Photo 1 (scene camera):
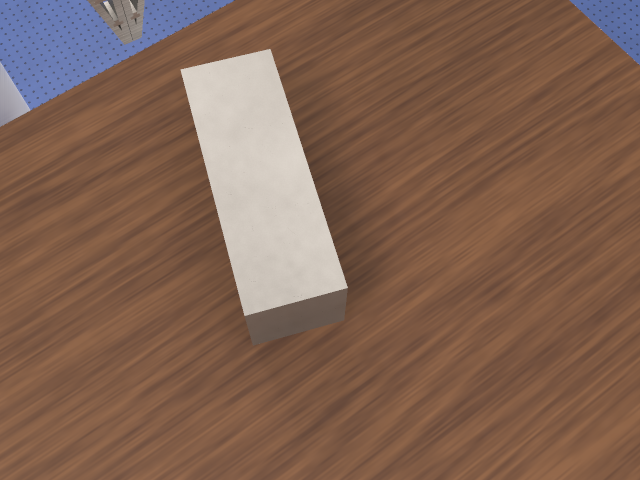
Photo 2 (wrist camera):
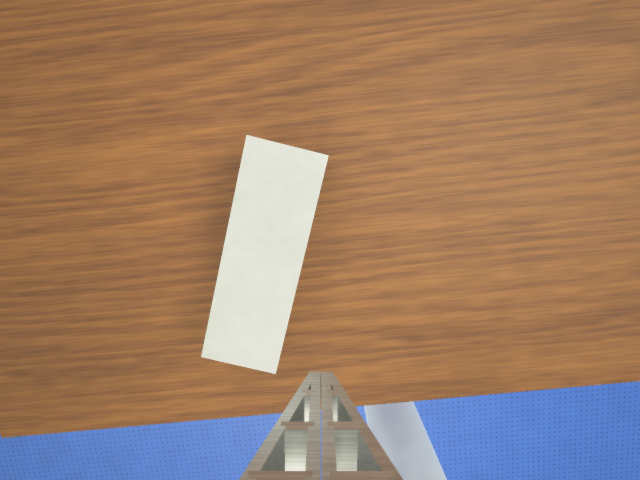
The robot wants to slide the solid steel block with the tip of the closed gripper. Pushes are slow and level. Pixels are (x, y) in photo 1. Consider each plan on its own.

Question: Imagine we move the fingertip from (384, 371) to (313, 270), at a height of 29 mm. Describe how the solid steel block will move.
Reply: It slides along with almost no turn.

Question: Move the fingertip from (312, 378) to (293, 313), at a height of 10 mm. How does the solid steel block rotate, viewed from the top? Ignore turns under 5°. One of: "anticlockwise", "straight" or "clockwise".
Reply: straight

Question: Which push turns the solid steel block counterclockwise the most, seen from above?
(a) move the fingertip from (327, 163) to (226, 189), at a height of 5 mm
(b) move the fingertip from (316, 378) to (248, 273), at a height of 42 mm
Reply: (a)

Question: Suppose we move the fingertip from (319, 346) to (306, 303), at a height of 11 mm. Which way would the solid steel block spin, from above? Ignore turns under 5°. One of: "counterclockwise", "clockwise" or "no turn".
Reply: no turn

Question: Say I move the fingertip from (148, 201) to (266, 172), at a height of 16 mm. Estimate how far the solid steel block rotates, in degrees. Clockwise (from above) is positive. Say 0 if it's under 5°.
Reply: 30

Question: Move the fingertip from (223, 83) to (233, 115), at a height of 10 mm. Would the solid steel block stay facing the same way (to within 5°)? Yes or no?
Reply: Yes
